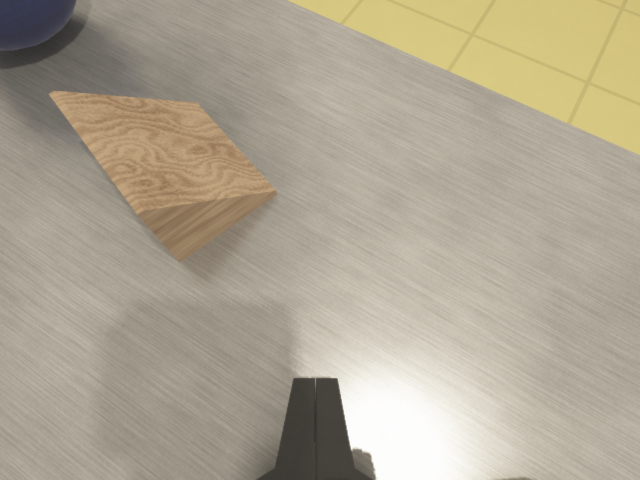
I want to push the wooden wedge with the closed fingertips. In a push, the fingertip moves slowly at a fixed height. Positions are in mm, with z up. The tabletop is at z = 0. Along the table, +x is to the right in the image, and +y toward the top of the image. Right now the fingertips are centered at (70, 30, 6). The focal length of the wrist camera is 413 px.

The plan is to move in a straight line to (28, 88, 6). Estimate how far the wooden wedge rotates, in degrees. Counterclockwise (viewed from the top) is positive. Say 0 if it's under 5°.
0
